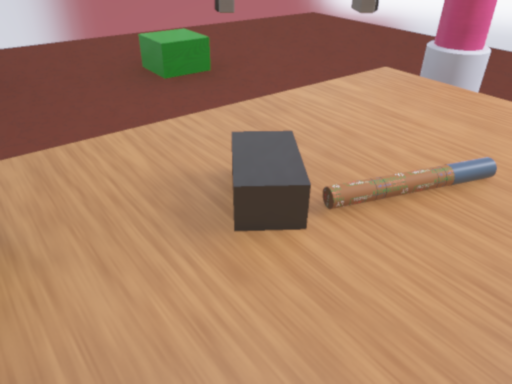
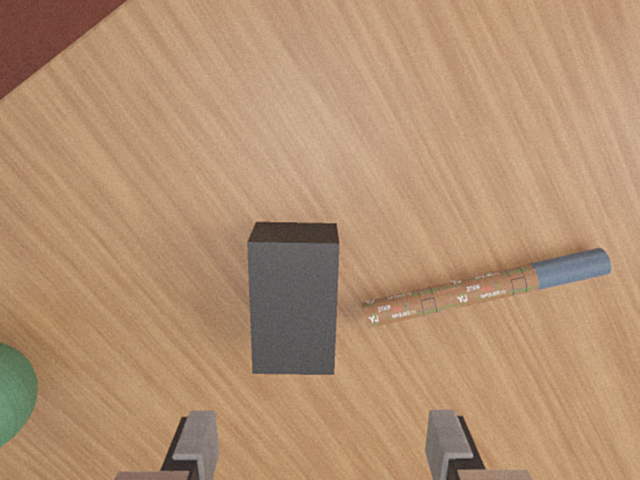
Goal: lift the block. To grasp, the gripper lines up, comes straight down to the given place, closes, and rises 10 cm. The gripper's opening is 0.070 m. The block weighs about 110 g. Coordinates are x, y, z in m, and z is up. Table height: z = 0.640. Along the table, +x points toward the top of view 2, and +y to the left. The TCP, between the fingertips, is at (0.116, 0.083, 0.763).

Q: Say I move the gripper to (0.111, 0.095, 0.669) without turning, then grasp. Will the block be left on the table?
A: No

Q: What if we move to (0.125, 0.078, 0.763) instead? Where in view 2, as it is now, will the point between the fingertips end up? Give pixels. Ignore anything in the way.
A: (338, 409)

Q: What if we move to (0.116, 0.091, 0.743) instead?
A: (301, 391)

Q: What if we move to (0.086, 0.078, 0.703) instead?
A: (331, 386)

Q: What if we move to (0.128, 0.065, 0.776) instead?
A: (383, 431)
